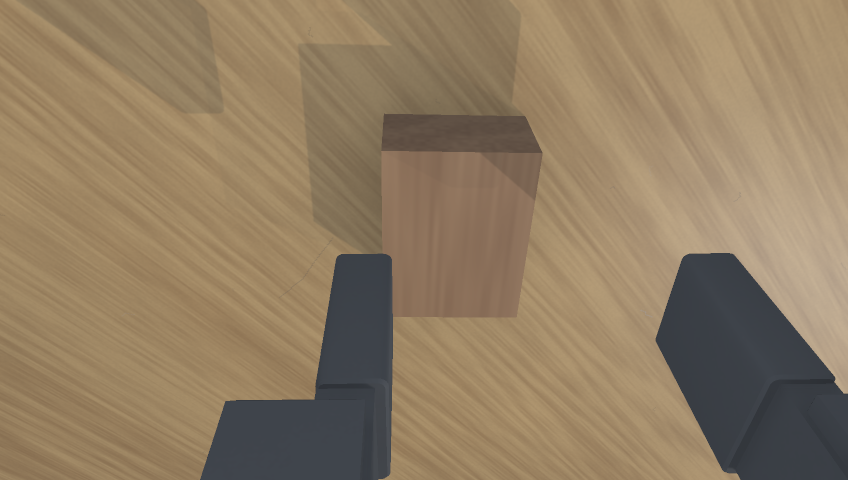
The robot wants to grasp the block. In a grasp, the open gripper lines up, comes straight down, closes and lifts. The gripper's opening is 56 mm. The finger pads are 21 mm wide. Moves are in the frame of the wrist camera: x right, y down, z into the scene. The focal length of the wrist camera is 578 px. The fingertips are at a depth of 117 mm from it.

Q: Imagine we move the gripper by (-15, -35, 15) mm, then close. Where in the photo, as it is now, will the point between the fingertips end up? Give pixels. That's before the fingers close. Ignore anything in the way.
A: (451, 138)

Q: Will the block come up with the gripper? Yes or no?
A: Yes
